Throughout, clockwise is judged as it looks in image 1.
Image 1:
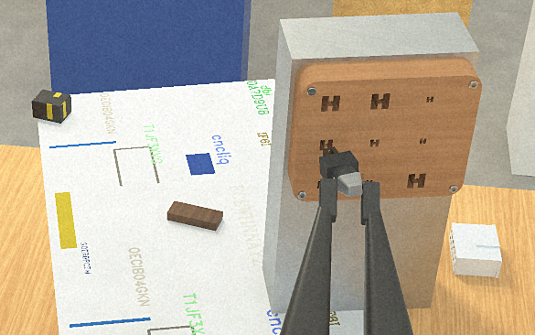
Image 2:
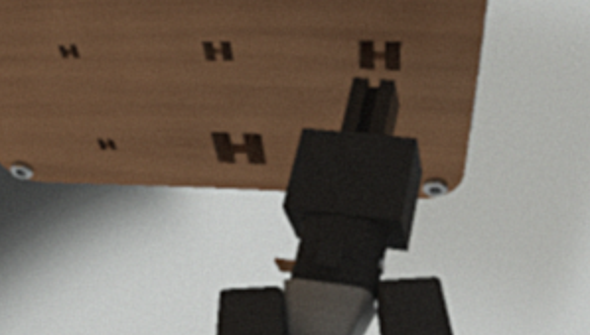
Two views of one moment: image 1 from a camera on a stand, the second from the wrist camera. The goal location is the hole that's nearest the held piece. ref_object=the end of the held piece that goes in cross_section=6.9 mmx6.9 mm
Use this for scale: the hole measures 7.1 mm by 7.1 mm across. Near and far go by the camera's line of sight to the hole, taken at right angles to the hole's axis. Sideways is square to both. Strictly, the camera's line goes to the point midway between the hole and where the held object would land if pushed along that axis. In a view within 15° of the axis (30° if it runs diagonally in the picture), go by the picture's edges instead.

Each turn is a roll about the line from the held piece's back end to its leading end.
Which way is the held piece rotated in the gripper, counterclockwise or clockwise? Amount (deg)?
counterclockwise, 10°
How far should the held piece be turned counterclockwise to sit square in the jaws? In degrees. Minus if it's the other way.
-10
